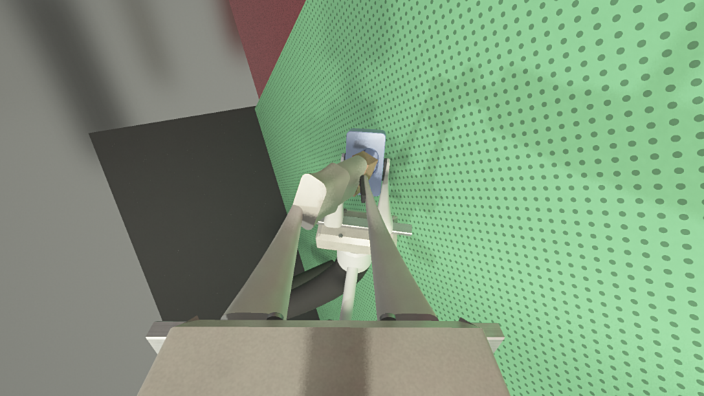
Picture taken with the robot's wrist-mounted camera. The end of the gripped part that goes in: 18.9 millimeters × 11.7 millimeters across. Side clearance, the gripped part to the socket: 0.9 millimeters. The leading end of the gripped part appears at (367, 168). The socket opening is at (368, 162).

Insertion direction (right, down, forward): [0.12, -0.37, 0.92]
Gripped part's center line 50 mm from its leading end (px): (330, 189)

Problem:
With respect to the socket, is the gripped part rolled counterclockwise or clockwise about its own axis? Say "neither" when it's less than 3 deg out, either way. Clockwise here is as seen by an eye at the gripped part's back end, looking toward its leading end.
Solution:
Clockwise

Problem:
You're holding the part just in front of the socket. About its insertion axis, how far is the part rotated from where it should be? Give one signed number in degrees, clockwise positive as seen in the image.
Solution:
+21°
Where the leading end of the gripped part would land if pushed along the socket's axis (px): (368, 163)

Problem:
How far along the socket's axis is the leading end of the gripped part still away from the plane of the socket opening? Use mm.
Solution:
Unclear at this size: probably 0 to 19 mm. A closer look would settle it.
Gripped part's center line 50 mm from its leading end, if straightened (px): (361, 193)
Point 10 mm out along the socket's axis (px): (367, 166)
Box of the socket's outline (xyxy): [359, 149, 377, 175]

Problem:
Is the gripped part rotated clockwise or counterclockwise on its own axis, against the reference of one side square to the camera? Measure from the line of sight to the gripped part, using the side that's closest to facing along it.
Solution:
Counterclockwise

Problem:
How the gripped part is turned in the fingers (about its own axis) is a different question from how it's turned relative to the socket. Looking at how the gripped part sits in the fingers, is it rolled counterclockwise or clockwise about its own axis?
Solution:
Clockwise
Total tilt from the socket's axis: 21 deg
